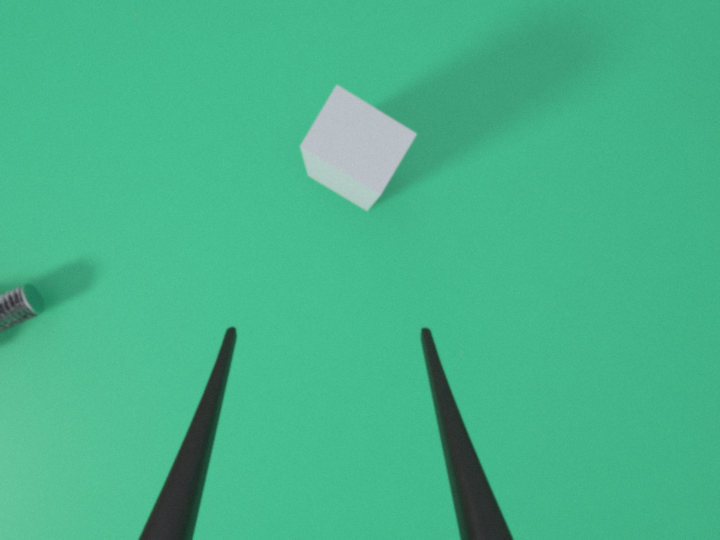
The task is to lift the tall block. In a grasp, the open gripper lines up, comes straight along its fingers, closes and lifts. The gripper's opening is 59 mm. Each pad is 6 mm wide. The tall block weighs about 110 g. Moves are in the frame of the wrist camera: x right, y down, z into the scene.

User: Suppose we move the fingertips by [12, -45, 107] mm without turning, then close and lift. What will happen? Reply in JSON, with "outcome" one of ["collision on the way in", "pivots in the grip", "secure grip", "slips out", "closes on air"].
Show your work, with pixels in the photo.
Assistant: Open fingertips: [305, 219] and [422, 220]
Their height above the table: 60 mm
Way in: clear.
Between the pads: nothing. They close 8 mm to the side of it.
Answer: {"outcome": "closes on air"}

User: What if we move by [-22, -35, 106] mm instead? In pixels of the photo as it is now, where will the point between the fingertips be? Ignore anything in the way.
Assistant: [296, 240]

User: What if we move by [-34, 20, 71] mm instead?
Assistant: [261, 361]

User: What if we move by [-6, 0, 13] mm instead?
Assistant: [314, 329]
